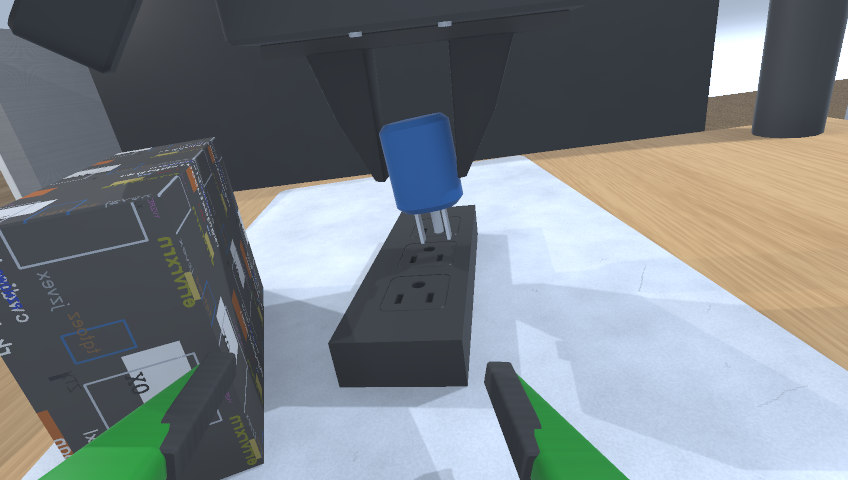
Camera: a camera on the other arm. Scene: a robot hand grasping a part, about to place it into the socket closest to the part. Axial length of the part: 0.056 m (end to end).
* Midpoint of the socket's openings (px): (427, 253)
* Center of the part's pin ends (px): (438, 236)
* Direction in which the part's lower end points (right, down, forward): [0.21, 0.93, 0.31]
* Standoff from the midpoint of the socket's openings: 7.9 mm
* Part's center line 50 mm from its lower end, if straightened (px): (424, 132)
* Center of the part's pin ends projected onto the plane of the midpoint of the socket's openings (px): (440, 251)
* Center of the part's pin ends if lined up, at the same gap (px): (425, 239)
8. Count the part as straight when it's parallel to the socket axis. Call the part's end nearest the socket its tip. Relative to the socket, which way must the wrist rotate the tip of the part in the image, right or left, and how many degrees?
Left, 4.6 degrees
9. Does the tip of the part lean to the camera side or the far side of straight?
It leans to the camera side, by 4.1°.
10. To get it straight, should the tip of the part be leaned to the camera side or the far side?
Lean it 4.1° to the far side.
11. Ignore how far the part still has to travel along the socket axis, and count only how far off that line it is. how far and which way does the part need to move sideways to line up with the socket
6.1 mm left
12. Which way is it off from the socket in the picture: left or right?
Right
